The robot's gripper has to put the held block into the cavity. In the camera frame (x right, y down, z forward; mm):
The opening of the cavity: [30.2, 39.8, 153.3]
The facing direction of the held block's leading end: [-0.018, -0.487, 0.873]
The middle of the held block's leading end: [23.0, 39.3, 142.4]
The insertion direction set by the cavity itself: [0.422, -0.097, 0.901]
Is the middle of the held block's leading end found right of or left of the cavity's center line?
Left
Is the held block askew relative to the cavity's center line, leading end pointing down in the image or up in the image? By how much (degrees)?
Up, 23°
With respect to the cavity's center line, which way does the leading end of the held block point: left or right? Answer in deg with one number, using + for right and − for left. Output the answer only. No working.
-24
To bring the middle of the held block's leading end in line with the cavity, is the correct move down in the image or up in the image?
Down
